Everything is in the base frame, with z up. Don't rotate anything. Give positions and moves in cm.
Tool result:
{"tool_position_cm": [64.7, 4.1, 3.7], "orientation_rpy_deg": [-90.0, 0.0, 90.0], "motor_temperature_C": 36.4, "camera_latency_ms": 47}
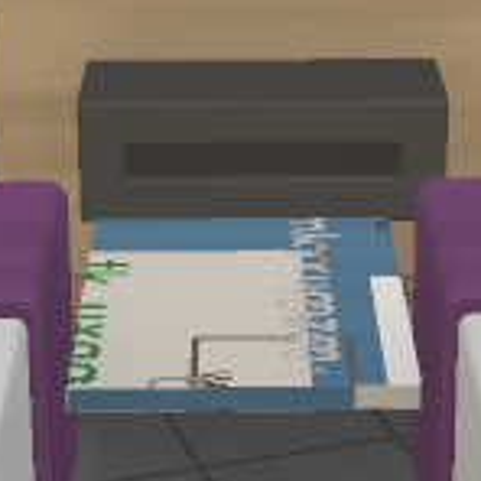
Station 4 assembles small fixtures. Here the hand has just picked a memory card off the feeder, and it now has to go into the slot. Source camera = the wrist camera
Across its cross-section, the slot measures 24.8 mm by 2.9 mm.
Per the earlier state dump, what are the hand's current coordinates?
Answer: [64.7, 4.1, 3.7]
